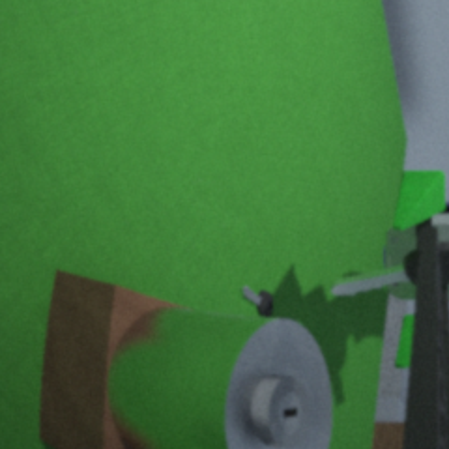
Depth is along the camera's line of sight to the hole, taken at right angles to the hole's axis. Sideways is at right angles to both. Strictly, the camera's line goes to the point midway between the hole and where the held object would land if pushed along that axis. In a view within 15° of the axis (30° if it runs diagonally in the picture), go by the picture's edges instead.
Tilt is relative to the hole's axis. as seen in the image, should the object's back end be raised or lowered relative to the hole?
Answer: it should be lowered.
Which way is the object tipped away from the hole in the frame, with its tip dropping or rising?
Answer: dropping
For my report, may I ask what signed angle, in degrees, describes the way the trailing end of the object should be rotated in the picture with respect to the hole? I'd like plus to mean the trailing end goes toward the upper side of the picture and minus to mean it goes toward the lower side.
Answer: -10°
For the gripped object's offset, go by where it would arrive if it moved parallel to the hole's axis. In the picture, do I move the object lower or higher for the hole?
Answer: Move it lower in the picture.
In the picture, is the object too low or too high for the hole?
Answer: It's too high in the picture.
